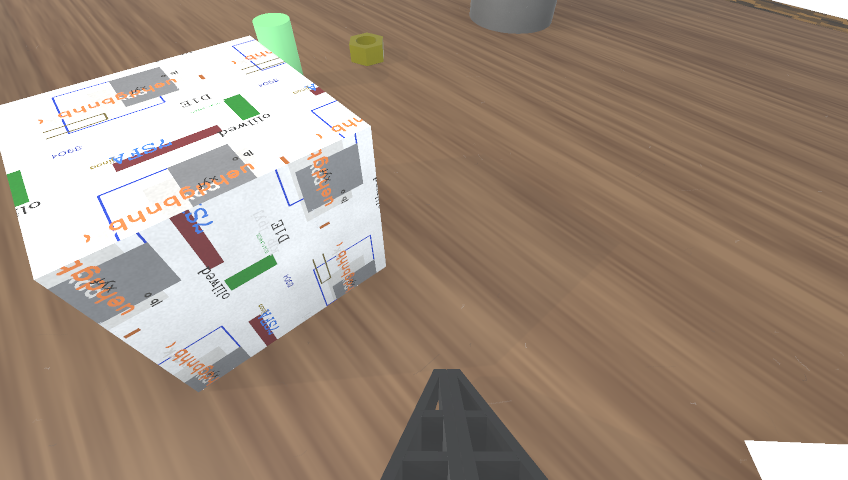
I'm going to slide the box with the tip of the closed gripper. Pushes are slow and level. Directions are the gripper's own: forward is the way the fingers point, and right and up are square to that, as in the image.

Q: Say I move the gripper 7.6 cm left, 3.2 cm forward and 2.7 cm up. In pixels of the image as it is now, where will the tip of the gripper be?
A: (261, 276)

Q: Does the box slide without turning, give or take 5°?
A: No
